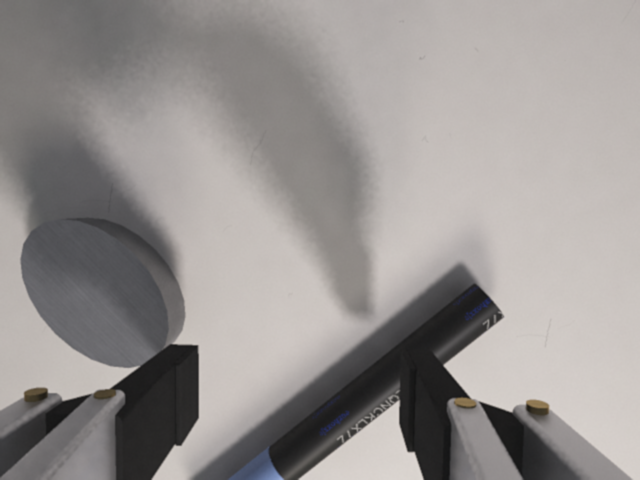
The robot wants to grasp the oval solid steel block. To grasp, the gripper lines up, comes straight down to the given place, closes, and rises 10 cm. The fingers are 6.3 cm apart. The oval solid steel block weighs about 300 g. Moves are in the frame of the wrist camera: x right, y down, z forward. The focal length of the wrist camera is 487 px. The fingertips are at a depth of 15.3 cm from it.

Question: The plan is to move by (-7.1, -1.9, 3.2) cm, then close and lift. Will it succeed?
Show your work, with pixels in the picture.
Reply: Open fingertips: (34, 308) and (198, 311)
Their height above the table: 0.7 cm
Way in: clear.
The fingers overlap it by 1.2 cm from their tips.
Width at the pads: 5.1 cm
Once gripped, the pads press on it about 5° from head-on.
Weight: about 300 g
Center of mass: (107, 289), 0.8 cm horizontally from the middle of where it's gripped
The pads can hold that.
Answer: Yes
